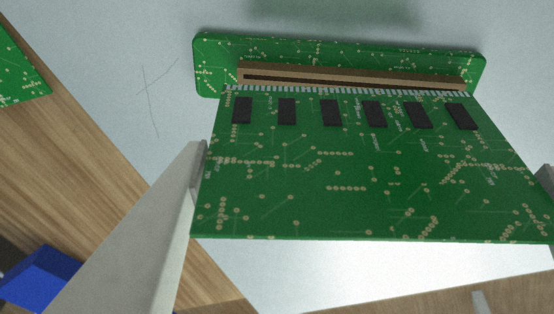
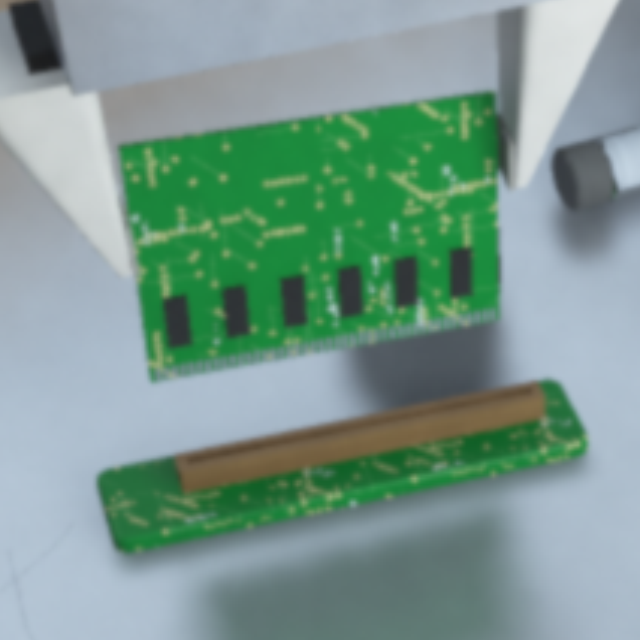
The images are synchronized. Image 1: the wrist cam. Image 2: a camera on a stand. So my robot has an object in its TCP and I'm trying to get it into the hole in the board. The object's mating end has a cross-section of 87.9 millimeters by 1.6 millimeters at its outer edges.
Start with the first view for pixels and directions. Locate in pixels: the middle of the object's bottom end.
[347, 89]
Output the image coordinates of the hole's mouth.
[351, 84]
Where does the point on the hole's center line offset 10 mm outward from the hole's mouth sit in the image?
[354, 96]
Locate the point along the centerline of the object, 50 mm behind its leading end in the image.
[374, 188]
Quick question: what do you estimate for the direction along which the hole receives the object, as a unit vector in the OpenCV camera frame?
[0.03, -0.63, 0.77]
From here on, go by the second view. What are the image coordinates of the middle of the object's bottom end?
[328, 349]
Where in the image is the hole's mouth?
[363, 424]
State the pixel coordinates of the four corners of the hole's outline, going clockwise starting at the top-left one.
[192, 456], [524, 389], [526, 394], [194, 462]
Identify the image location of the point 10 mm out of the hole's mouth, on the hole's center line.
[359, 393]
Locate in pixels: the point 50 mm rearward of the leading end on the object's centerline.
[316, 177]
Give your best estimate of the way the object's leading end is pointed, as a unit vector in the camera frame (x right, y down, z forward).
[-0.08, 0.73, 0.67]
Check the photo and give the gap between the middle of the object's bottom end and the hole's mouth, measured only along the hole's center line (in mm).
19.3 mm
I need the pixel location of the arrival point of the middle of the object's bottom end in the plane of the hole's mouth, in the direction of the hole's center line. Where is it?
[335, 409]
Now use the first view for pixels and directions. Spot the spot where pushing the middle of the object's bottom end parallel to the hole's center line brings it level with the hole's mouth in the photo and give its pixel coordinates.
[342, 65]
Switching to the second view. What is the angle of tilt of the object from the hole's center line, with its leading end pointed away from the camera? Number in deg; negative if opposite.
-0.3
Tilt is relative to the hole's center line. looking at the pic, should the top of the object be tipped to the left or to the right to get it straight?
left
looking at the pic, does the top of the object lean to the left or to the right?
right
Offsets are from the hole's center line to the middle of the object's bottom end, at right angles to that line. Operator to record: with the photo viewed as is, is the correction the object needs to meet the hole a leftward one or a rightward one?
Rightward
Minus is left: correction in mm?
6.4 mm
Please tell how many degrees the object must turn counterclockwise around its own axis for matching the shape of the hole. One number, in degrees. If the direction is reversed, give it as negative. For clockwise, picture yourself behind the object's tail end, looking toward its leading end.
-1.5
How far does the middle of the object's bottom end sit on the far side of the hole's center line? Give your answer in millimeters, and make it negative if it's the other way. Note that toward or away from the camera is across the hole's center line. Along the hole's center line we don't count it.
7.1
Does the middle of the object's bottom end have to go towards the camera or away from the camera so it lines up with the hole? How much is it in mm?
towards, 7.1 mm
